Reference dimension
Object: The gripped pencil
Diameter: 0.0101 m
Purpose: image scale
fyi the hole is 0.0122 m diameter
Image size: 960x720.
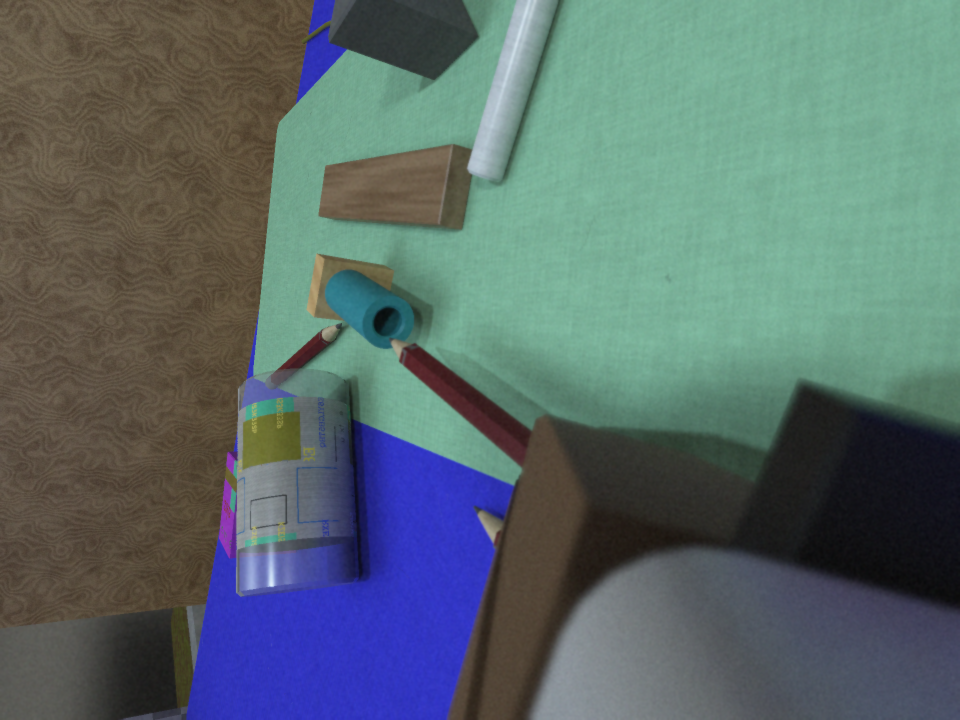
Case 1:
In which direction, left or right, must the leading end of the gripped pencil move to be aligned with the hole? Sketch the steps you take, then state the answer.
Leading end at (390, 338), hole at (388, 322)
Gap along the axis ≈ 13.1 mm
Pushed straight in, it lands at (378, 329)
Its miss has a component of 11.1 px left
Scale that way ≈ 2.4 px/mm
Offset = 11.1 / 2.4 = 4.6 mm
Answer: Right

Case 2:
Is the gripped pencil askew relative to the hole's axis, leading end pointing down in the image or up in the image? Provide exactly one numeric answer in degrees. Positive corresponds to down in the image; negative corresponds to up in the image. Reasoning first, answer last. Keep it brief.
Leading end at (390, 338)
50 mm back along its center line: (448, 386)
If it were straight, that would be at (447, 385)
The difference has a component of 1.6 px down in the image
At about 2.93 px/mm, that's 1.6 / 2.93 = 0.5 mm
Its back end leans asin(0.5 / 50) = 1° that way, so its leading end points up in the image
Answer: -1

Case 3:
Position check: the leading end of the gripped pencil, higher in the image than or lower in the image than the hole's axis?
Lower
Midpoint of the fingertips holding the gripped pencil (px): (534, 459)
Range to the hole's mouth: 24.9 cm
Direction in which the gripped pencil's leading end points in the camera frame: [-0.48, -0.32, 0.82]
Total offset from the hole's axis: 5.1 mm
